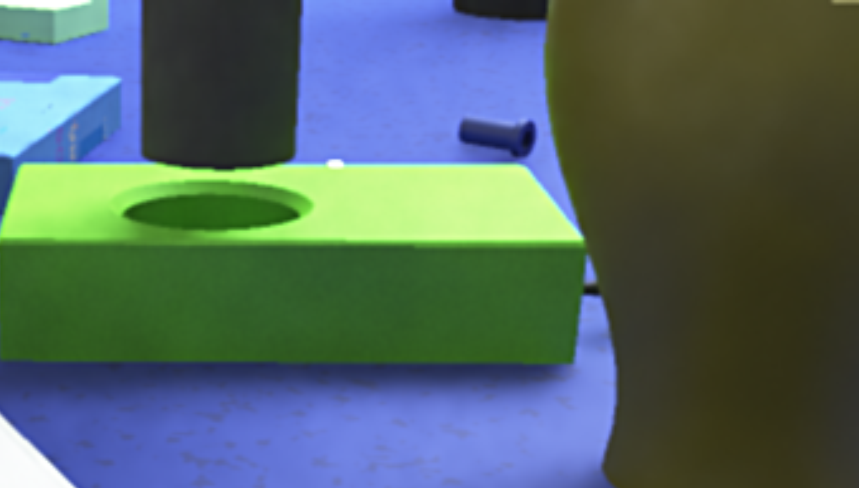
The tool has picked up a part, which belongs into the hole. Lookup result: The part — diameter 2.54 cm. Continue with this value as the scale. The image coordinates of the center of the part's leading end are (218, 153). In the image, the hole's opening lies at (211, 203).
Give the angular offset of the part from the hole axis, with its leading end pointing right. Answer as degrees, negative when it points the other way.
-0.1

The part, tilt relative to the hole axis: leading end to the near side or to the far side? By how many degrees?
near side, 0.1 degrees

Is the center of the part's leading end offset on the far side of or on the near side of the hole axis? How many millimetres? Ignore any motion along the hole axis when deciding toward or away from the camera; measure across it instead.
far side, 1.6 mm

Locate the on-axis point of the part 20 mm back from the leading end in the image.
(221, 24)

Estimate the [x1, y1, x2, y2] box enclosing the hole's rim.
[121, 182, 301, 227]

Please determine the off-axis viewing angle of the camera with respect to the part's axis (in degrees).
77.6 degrees

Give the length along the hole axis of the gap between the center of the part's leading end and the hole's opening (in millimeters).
7.9 mm

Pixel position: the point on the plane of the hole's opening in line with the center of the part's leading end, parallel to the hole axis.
(217, 201)

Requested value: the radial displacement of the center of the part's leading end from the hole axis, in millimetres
1.8 mm
